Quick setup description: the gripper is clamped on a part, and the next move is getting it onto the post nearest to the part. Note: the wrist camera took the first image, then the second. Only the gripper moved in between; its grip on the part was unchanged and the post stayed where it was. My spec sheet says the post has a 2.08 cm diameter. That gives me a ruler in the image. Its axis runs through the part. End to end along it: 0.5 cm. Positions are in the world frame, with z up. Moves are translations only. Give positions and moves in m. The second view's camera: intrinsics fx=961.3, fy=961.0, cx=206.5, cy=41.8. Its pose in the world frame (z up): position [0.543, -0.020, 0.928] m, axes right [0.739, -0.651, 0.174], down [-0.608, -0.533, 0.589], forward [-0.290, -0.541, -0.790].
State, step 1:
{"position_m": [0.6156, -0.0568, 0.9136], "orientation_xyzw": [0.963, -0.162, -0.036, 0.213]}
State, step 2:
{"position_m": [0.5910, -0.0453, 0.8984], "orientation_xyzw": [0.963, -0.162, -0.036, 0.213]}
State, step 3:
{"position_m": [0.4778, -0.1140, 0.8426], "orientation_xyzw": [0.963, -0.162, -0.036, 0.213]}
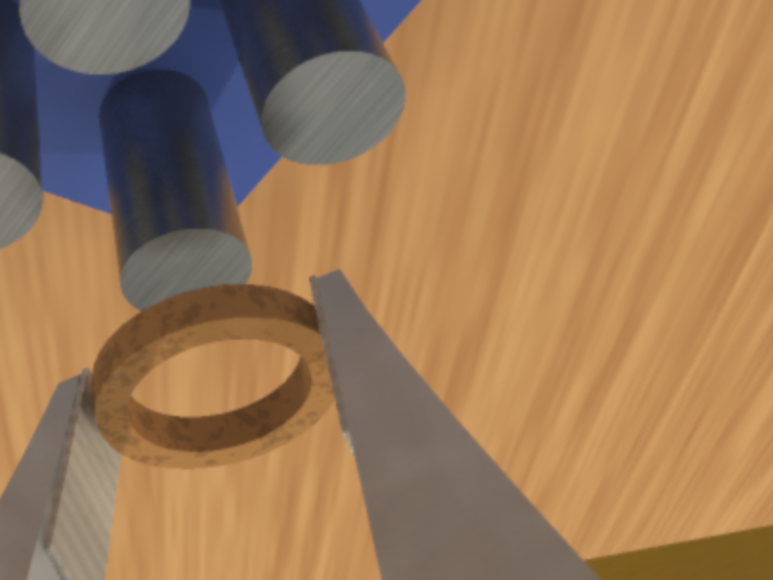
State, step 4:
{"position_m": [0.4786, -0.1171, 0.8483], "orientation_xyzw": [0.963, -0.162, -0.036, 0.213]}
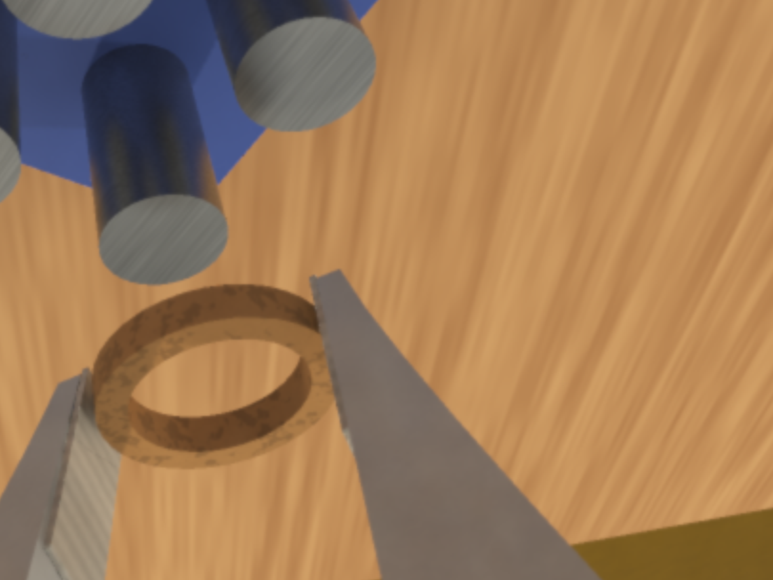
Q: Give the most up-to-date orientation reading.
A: [0.963, -0.162, -0.036, 0.213]
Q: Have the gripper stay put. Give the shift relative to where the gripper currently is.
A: [0.0000, 0.0000, 0.0000]
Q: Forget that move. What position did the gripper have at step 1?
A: [0.6156, -0.0568, 0.9136]
